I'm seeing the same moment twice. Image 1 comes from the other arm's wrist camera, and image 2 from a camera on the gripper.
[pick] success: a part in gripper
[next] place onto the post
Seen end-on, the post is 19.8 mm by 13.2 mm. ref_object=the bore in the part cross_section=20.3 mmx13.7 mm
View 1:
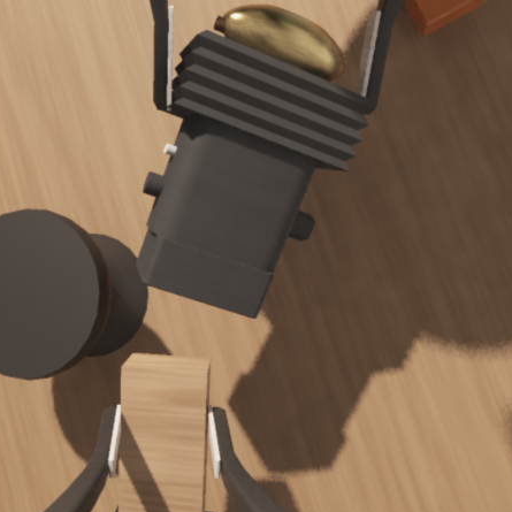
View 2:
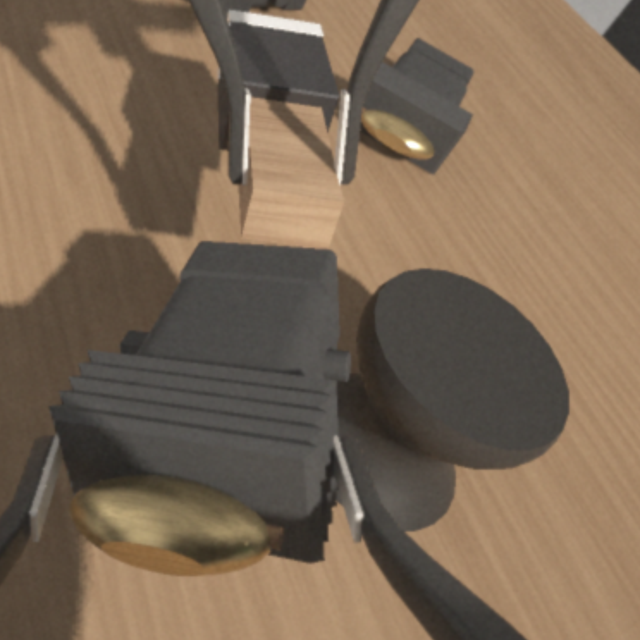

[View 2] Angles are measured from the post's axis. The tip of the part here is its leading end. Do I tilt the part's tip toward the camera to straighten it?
Yes.
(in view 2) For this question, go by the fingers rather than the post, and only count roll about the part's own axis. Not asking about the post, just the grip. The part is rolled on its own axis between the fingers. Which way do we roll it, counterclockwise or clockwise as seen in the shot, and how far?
Clockwise, 7°
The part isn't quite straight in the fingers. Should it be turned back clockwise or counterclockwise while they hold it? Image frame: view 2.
It should be turned back clockwise, 7 degrees.
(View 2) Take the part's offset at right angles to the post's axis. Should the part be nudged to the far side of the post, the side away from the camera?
No
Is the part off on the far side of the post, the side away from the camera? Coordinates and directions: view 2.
Yes
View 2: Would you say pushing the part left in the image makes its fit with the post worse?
Yes
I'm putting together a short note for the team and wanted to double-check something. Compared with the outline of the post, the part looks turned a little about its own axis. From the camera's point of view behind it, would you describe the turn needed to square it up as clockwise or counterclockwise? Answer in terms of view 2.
Clockwise
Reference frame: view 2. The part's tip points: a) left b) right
b
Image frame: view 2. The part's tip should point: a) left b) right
a
